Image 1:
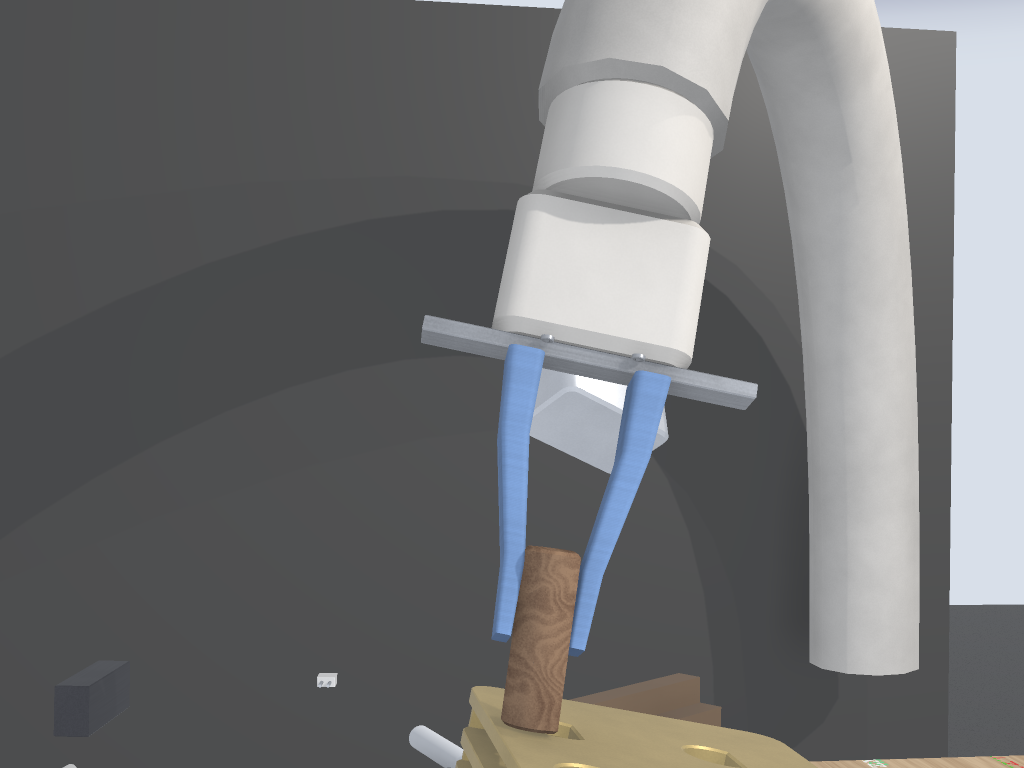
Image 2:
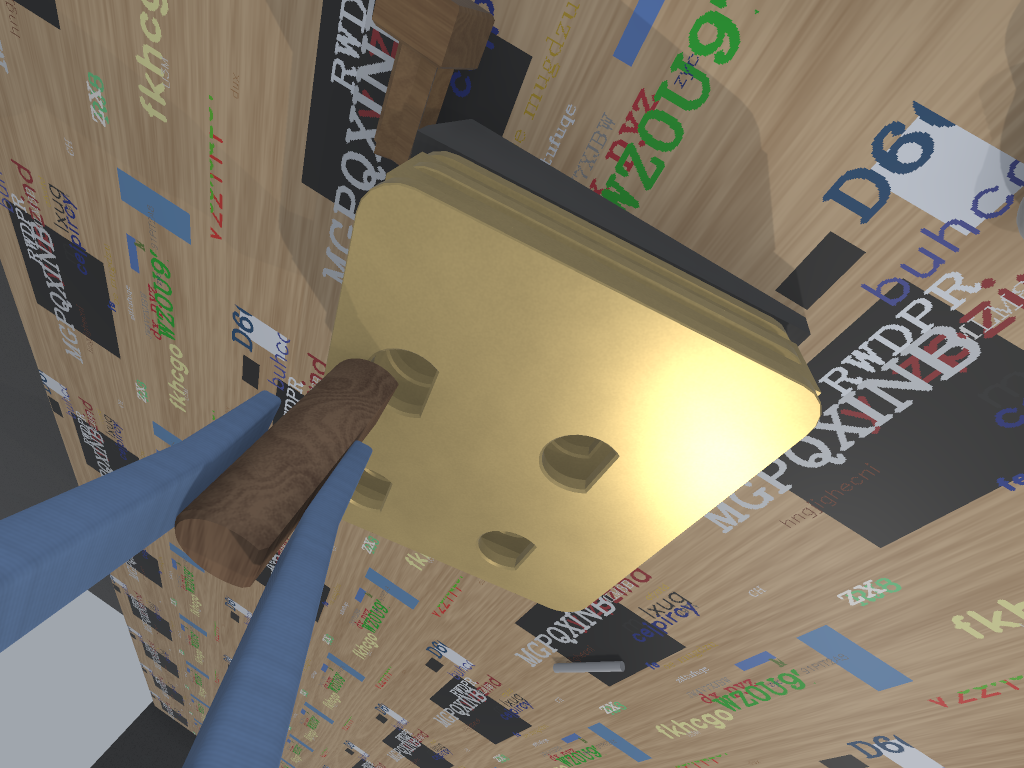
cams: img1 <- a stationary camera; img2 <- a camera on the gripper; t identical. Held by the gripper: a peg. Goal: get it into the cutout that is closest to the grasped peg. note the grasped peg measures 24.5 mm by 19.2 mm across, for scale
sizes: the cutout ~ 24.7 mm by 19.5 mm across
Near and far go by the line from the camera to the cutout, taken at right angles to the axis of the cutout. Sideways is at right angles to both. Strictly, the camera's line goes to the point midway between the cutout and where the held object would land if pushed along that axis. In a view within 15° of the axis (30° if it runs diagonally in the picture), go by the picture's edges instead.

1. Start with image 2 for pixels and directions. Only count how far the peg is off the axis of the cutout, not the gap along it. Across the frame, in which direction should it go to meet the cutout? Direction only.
right
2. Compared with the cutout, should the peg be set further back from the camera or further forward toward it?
Further forward
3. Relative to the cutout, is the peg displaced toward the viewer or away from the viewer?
Away from the viewer
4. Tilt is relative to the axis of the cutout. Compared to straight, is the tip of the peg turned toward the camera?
No
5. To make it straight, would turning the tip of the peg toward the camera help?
Yes
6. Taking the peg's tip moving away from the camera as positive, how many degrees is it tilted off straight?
2°
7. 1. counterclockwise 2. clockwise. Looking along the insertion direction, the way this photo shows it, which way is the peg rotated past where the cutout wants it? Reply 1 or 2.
2
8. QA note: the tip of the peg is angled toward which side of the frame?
Right
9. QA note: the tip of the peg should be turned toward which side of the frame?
Left
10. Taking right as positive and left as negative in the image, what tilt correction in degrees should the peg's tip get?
-4°
